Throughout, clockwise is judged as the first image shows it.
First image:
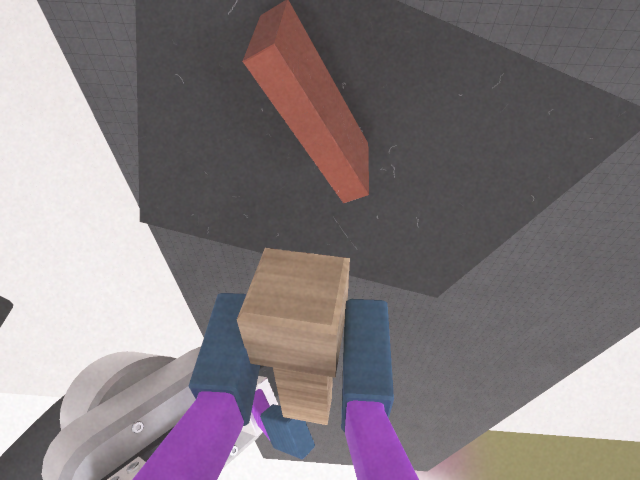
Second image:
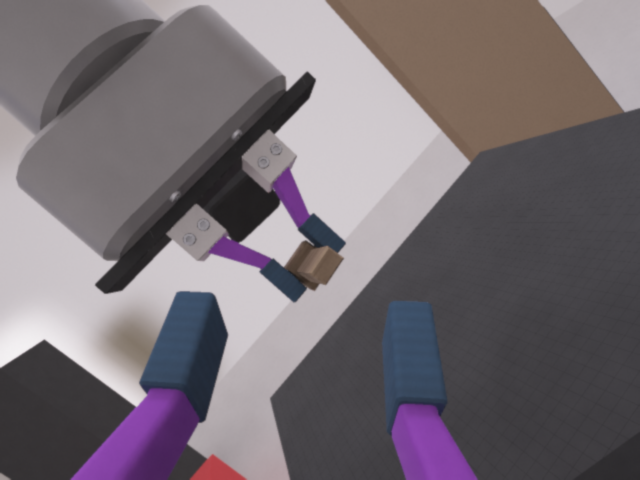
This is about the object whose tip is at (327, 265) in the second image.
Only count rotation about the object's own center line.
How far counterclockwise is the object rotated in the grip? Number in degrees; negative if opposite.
-6
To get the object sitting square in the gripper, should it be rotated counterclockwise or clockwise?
Counterclockwise
